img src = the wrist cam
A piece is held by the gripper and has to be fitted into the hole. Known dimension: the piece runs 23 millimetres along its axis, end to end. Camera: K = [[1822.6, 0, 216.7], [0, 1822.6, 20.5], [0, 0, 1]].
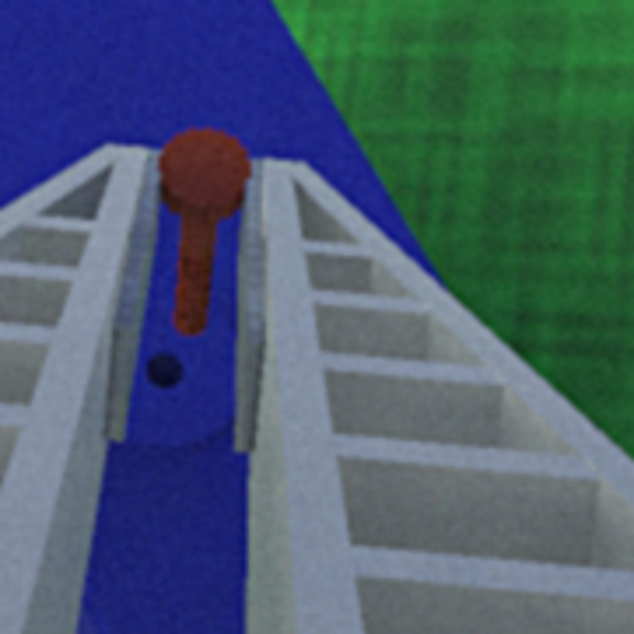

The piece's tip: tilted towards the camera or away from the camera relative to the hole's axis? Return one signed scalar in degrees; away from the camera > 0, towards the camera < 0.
0

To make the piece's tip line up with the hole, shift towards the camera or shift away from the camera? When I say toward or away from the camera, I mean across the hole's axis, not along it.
away

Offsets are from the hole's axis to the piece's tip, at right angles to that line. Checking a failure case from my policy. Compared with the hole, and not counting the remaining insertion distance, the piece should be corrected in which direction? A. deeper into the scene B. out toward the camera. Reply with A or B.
A

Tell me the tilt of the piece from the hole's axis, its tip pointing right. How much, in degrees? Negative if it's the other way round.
0
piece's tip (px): (190, 322)
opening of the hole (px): (164, 369)
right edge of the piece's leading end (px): (207, 323)
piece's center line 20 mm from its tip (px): (202, 190)
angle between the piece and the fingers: 50 degrees
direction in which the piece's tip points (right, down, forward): [-0.06, 0.63, 0.78]

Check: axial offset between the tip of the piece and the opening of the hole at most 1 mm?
no
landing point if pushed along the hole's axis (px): (182, 410)
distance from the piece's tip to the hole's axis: 4.5 mm
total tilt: 0 degrees
